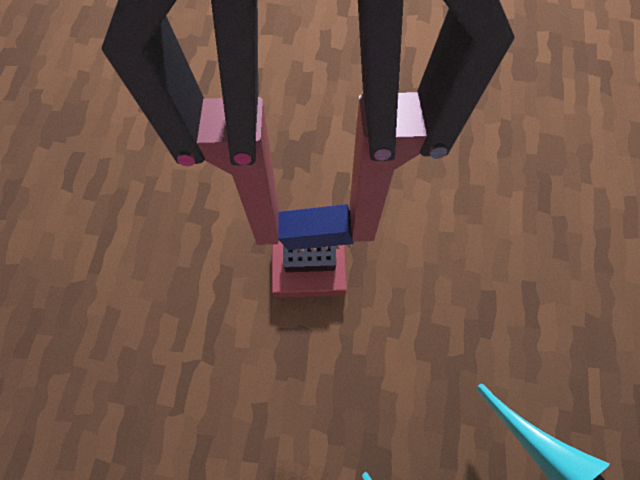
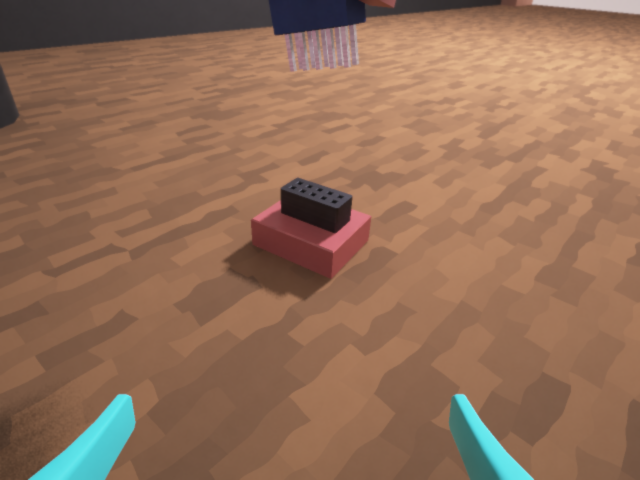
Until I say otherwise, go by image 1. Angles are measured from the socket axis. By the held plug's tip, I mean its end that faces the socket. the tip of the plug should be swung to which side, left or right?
left
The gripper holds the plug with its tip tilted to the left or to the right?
The tip is tilted to the right.
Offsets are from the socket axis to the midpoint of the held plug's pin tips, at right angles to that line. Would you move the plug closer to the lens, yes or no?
No
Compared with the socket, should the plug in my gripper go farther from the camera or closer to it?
It should go farther from the camera.
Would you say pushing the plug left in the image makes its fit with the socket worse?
No
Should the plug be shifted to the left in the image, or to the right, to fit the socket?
It should be shifted to the left.
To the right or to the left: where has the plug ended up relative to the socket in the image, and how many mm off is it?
To the right, 8 mm
